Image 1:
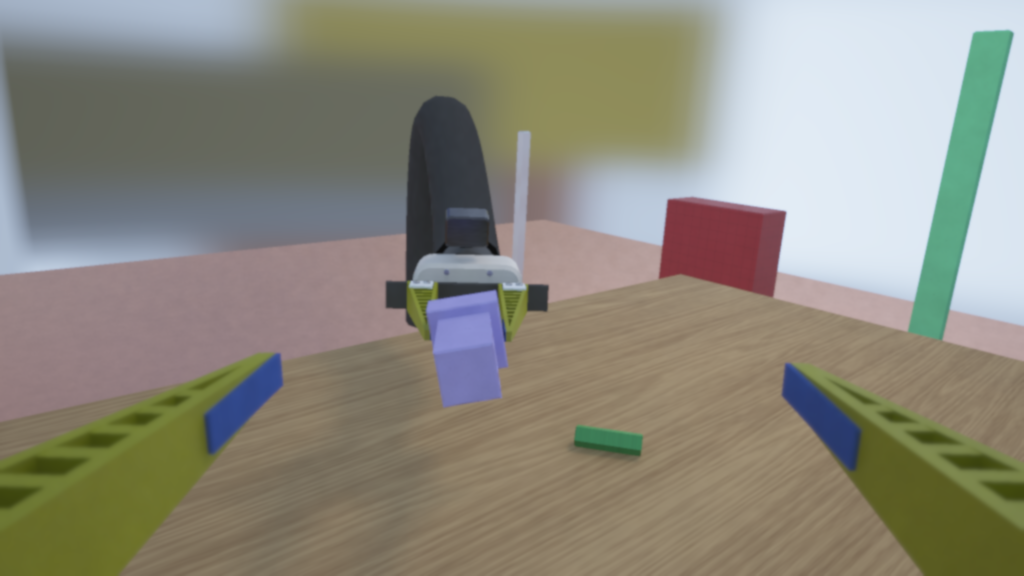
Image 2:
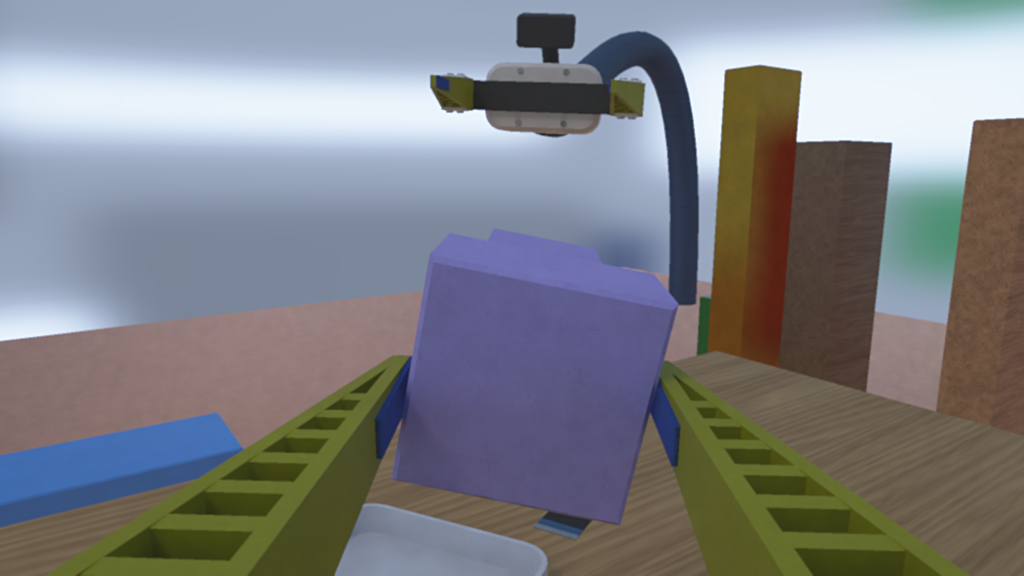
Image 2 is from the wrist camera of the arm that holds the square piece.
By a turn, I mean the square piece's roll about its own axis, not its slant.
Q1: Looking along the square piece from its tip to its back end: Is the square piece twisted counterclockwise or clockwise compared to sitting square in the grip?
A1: Counterclockwise
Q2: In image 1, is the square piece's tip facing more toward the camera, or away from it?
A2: Toward
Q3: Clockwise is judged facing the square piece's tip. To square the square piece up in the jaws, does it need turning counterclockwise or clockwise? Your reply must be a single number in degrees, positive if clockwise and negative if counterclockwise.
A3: +11
